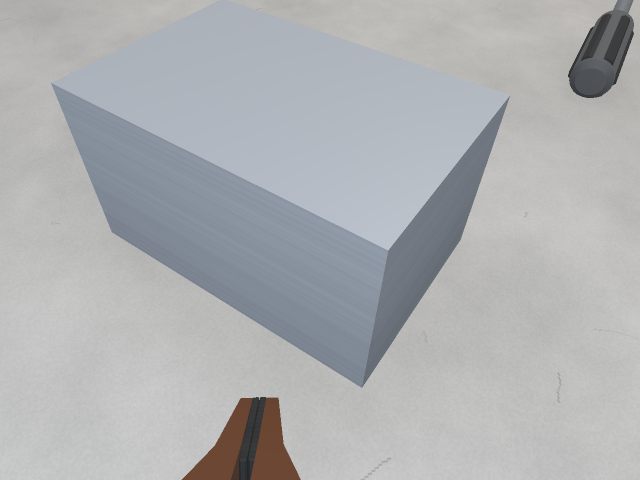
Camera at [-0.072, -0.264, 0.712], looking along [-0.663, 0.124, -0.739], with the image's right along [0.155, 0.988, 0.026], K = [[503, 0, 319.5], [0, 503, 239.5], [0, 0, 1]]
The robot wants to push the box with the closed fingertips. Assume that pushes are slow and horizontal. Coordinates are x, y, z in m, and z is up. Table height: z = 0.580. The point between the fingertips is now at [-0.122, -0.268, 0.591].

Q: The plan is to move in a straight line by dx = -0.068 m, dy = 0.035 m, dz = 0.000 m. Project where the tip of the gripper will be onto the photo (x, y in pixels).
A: [348, 215]

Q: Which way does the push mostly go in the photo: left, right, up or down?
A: up

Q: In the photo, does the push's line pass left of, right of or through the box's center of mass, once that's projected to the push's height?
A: Right of it

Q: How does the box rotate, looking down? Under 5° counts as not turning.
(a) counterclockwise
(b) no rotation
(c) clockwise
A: a
